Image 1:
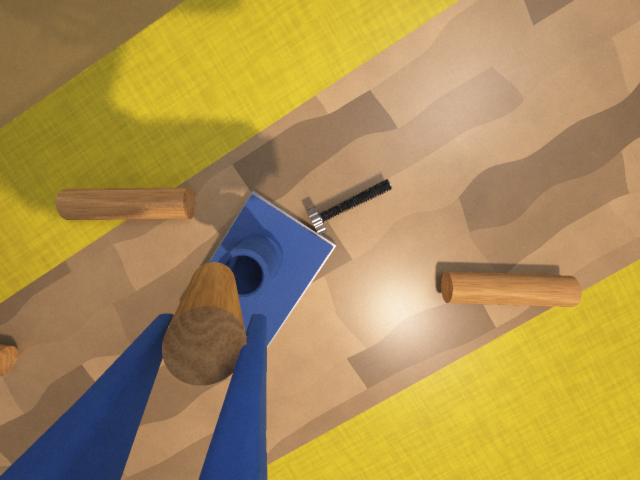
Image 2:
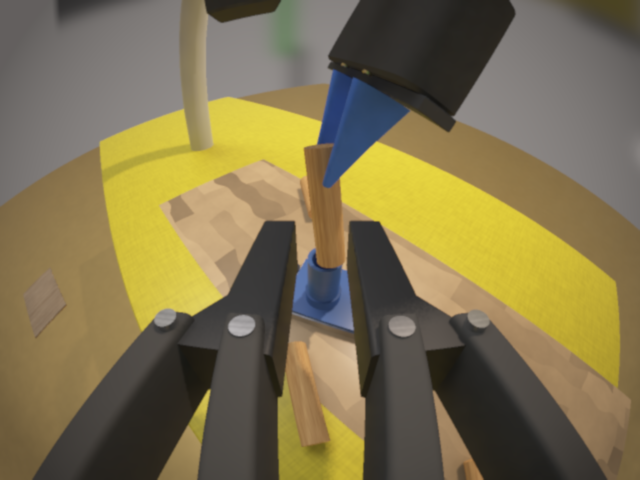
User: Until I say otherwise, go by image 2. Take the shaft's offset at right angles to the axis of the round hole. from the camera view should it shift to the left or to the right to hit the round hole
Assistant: to the left
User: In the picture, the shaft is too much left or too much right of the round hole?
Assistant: Too much right
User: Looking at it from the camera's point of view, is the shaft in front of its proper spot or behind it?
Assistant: front
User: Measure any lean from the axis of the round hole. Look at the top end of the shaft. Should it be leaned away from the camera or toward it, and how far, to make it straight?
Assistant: Toward the camera, 14 degrees
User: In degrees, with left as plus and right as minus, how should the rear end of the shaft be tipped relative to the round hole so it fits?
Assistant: -8°
